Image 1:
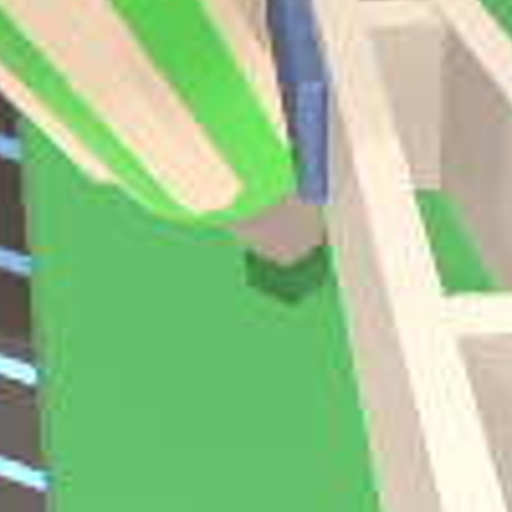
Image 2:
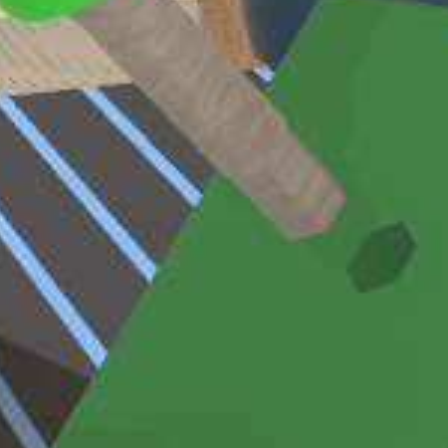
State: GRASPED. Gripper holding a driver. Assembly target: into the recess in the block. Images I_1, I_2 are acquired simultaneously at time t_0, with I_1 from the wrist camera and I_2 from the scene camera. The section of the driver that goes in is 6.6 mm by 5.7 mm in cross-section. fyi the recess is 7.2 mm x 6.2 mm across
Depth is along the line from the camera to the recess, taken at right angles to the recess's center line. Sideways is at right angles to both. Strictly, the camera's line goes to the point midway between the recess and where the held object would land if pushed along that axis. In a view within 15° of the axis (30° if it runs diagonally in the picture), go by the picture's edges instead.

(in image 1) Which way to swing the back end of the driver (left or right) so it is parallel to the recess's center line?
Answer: right
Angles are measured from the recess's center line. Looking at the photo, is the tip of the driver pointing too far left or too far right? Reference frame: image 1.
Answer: It's pointing too far right.
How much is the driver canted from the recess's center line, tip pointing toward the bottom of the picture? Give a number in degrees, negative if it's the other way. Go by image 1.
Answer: 0
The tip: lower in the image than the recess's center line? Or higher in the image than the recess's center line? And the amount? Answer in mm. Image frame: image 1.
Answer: higher, 1.1 mm
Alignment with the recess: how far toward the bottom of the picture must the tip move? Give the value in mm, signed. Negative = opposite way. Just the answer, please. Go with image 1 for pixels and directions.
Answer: +1.1
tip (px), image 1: (281, 223)
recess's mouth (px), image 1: (286, 260)
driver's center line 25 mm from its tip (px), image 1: (232, 154)
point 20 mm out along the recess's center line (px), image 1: (282, 210)
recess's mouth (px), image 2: (381, 257)
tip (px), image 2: (313, 209)
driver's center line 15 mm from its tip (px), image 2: (219, 109)
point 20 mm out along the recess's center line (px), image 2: (241, 123)
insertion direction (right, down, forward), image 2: [0.55, 0.49, 0.68]
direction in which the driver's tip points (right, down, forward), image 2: [0.48, 0.46, 0.75]
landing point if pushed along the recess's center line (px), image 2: (375, 269)
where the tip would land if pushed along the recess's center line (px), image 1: (283, 246)
